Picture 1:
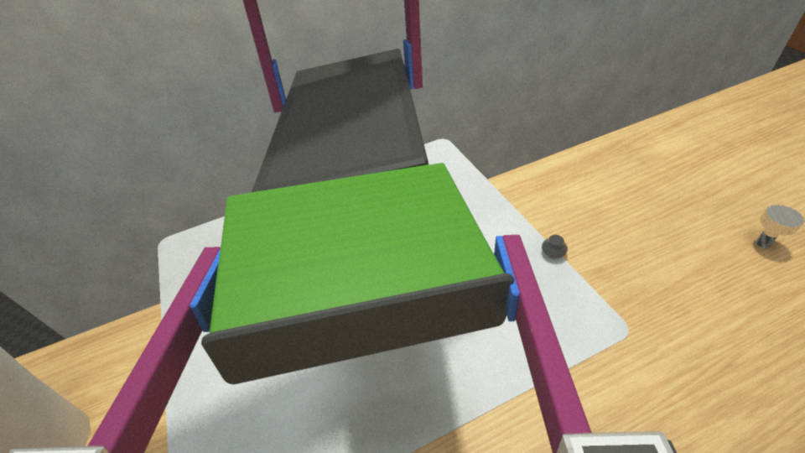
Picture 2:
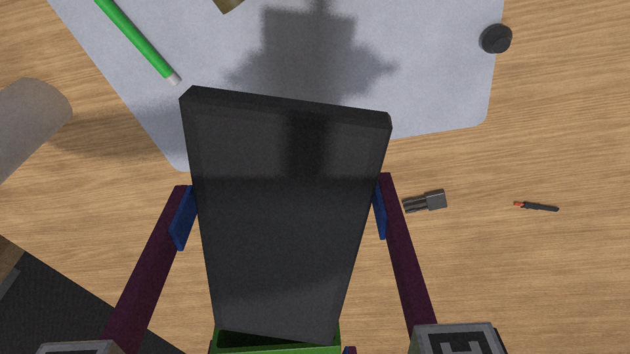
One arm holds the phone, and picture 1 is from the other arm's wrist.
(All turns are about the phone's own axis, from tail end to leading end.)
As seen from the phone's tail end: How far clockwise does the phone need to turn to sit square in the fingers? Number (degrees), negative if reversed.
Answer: -7
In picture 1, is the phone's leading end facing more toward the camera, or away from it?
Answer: toward
